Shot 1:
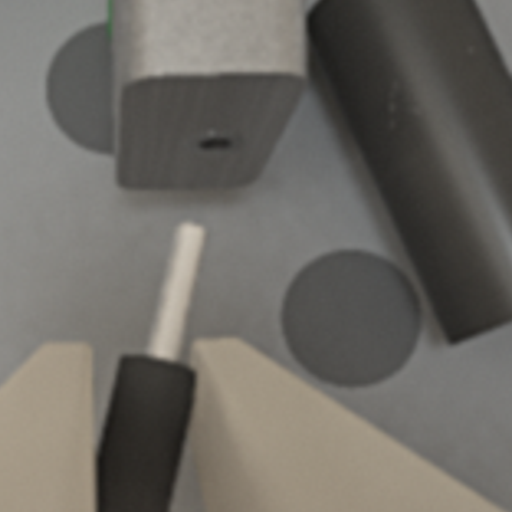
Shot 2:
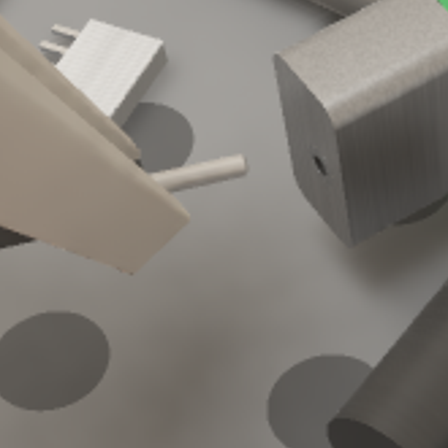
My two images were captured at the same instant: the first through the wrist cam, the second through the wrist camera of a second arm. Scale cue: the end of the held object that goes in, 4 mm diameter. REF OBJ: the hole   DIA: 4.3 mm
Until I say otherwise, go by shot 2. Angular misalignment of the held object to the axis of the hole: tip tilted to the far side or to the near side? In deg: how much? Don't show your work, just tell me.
near side, 5 degrees

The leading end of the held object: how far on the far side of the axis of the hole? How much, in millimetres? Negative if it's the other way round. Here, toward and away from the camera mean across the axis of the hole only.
-2

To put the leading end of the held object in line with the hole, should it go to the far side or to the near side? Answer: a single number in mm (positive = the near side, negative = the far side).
-2

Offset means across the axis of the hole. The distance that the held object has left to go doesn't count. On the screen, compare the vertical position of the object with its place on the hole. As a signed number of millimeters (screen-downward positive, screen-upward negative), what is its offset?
-6 mm

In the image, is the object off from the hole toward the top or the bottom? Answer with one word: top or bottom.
top

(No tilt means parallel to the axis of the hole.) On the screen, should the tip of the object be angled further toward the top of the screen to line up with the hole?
Yes

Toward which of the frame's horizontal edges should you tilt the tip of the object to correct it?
Toward the top edge
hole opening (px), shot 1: (215, 143)
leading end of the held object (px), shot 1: (192, 226)
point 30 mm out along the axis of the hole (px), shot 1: (222, 375)
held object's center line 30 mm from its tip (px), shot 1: (136, 465)
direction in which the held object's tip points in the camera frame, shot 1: [0.24, -0.96, 0.15]
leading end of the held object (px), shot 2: (246, 164)
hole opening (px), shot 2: (320, 165)
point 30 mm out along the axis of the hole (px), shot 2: (173, 243)
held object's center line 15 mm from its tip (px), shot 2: (162, 183)
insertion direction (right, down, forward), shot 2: [0.83, -0.48, 0.28]
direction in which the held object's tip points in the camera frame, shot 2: [0.95, -0.24, 0.22]
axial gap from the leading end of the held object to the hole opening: 12 mm
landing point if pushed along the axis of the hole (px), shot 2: (306, 132)
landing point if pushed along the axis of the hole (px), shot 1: (189, 128)
